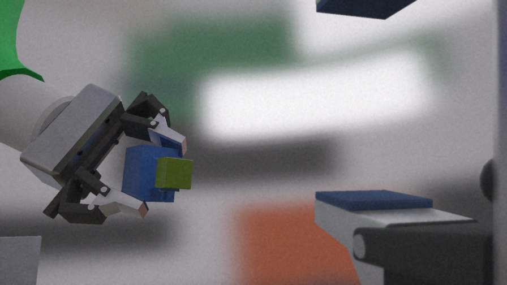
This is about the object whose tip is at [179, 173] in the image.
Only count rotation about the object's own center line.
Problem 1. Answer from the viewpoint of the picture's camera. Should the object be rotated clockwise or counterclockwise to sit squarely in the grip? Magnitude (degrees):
30.9° clockwise
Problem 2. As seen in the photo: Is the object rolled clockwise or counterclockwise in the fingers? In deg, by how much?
30.9° counterclockwise
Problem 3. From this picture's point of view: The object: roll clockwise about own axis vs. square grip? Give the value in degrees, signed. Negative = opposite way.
-30.9
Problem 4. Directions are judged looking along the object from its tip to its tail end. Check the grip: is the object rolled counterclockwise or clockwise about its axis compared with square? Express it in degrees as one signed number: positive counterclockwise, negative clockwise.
+30.9
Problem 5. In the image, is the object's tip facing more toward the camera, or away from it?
Toward
